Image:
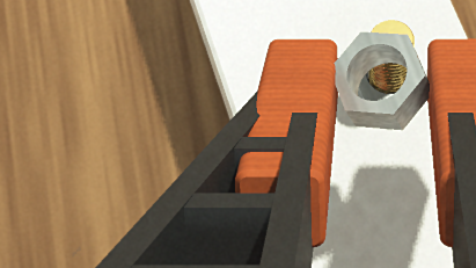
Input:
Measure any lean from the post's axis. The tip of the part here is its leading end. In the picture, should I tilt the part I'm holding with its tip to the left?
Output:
Yes

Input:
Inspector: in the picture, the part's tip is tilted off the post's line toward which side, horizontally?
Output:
Right

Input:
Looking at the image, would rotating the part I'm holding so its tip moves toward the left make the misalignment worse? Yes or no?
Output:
No

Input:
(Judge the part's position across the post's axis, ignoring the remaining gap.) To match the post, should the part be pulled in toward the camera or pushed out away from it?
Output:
Pushed out

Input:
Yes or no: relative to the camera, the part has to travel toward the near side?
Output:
No
